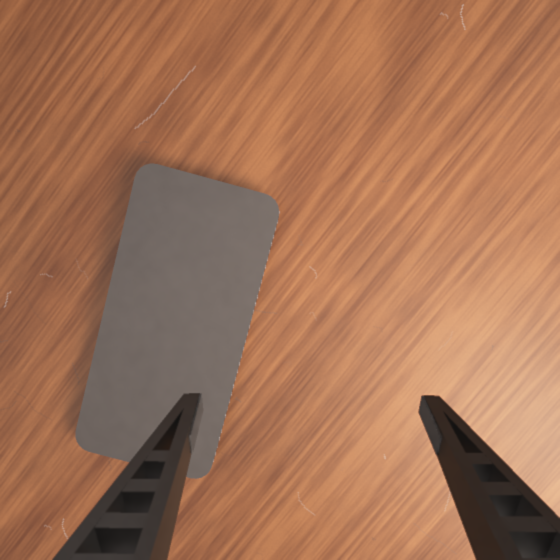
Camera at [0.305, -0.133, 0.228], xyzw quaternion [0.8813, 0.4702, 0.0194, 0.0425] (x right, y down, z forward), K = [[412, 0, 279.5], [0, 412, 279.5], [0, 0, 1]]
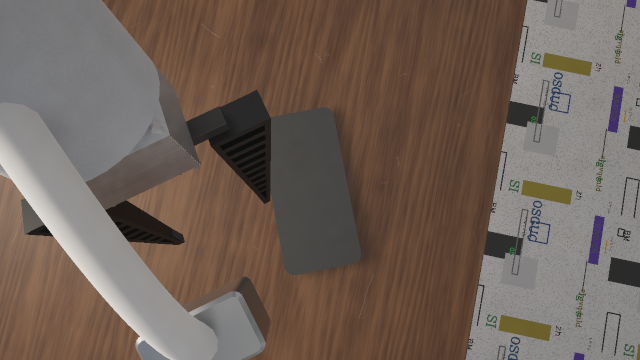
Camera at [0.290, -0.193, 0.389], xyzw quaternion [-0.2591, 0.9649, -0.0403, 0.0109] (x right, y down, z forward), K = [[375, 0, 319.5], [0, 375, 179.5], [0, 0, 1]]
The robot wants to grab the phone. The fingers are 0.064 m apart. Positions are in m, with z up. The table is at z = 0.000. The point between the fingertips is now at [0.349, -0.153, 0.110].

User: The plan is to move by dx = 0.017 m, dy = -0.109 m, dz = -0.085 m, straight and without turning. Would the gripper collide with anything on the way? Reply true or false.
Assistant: false

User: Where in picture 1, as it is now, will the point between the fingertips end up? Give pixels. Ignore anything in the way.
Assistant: [142, 478]

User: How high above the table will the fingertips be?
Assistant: 0.025 m
